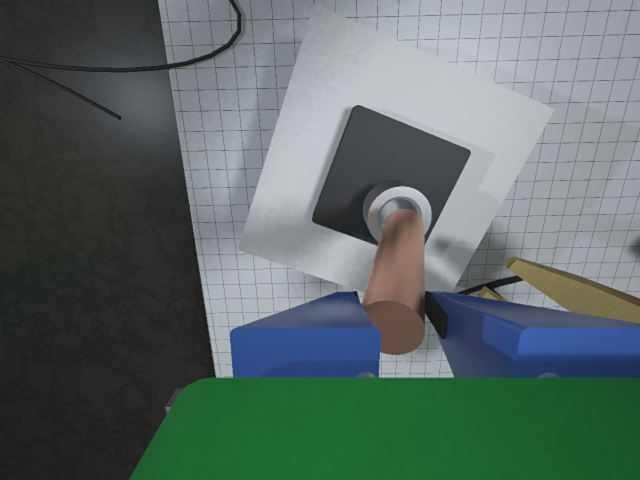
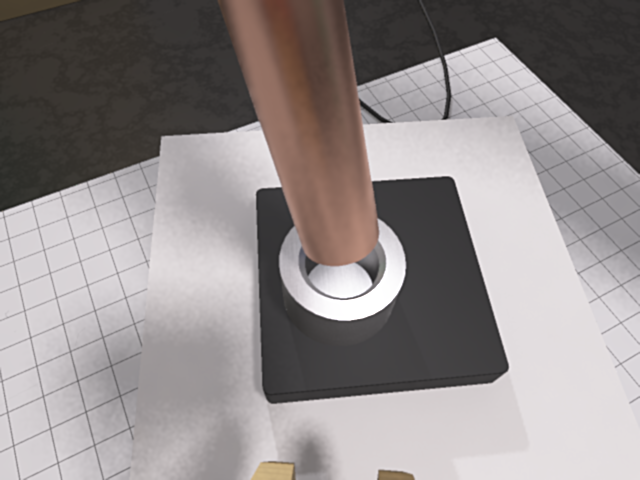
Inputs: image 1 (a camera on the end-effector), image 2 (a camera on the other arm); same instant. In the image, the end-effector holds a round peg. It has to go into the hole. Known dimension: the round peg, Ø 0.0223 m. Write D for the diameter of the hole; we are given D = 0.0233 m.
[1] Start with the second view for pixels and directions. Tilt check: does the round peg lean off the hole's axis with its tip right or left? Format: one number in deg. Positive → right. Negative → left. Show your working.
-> Tip at (339, 235)
50 mm back along its center line: (300, 74)
If it were straight, that would be at (353, 102)
The difference has a component of 58.0 px left
At about 4.99 px/mm, that's 58.0 / 4.99 = 11.6 mm
Its tail end leans asin(11.6 / 50) = 13° that way, so its tip points right
Answer: 13

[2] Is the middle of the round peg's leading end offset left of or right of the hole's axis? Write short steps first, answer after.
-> Tip at (339, 235), hole at (342, 259)
Gap along the axis ≈ 14.5 mm
Pushed straight in, it lands at (337, 259)
Its miss has a component of 5.0 px left
Scale that way ≈ 3.24 px/mm
Offset = 5.0 / 3.24 = 1.5 mm
Answer: left

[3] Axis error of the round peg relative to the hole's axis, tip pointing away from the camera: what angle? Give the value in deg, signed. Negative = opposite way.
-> -10
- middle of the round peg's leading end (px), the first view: (403, 227)
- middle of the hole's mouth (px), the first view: (399, 218)
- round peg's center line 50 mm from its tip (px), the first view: (397, 270)
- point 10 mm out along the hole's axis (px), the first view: (403, 223)
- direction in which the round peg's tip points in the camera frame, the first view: [0.27, -0.41, 0.87]
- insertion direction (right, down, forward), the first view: [0.00, -0.33, 0.95]
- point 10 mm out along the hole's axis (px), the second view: (344, 243)
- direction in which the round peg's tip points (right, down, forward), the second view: [0.19, 0.66, 0.73]
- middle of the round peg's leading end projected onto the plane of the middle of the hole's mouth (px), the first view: (398, 220)

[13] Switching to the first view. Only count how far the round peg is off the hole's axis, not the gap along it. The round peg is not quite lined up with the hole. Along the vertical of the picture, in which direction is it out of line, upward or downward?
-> Downward
